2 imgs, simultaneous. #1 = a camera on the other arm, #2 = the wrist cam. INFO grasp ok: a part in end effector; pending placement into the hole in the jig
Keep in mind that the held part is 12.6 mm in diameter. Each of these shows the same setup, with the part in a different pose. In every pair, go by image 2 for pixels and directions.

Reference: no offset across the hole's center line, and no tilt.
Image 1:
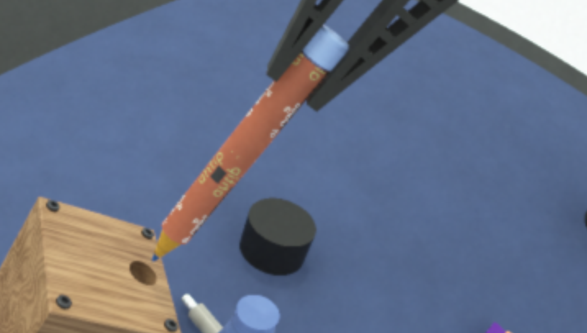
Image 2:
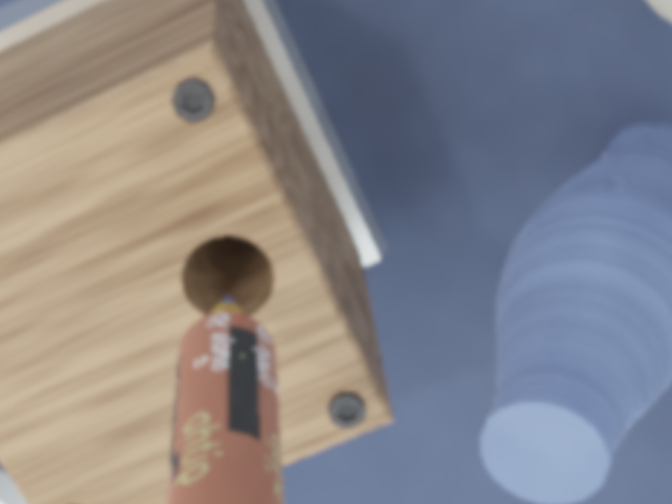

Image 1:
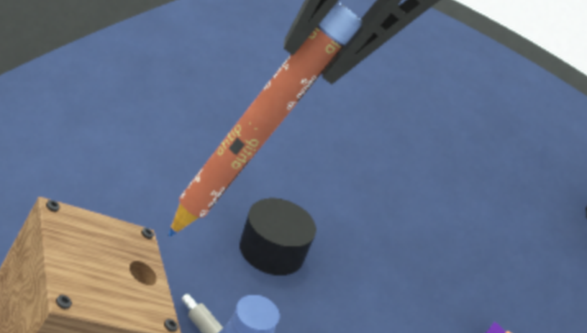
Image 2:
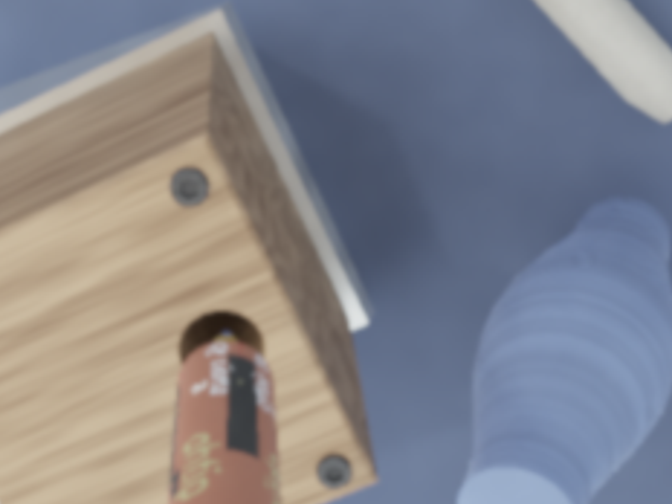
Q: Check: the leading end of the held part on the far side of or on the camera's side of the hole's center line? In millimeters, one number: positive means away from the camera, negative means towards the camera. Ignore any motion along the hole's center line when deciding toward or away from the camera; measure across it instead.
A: -9.6
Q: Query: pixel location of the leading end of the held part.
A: [226, 336]
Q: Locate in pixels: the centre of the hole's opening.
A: [221, 350]
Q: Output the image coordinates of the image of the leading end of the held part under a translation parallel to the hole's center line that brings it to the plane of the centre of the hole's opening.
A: [226, 292]

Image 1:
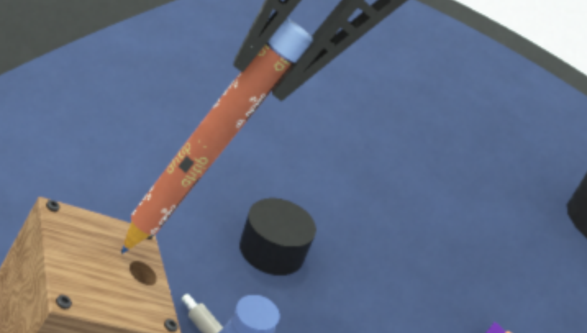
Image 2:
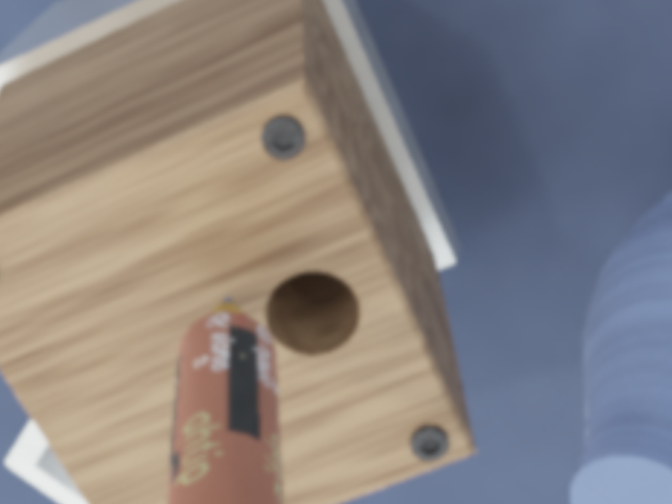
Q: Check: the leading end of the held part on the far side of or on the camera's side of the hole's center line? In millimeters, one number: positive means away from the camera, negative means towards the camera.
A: -2.5
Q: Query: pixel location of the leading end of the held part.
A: [227, 301]
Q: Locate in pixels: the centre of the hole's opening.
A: [312, 313]
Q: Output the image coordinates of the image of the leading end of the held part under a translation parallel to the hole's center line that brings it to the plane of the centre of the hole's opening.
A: [228, 297]

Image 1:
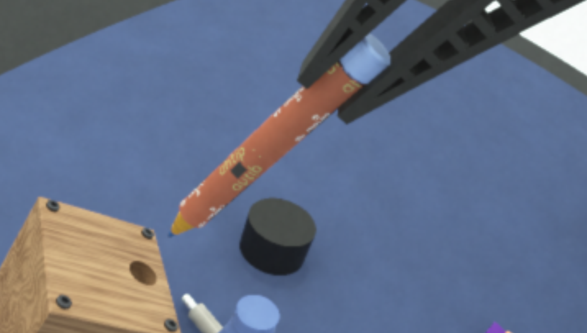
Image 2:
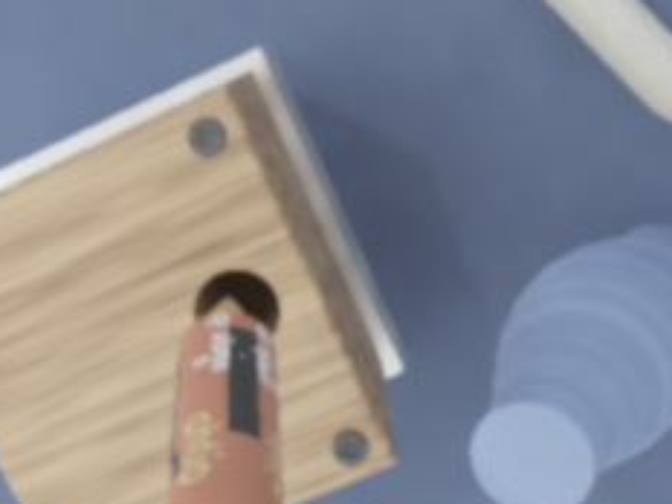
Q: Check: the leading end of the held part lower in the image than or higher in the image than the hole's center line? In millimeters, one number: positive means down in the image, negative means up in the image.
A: -5.3
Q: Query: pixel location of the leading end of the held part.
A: [227, 301]
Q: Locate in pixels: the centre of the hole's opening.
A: [236, 312]
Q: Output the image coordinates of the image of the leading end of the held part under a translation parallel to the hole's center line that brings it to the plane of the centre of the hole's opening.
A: [236, 278]
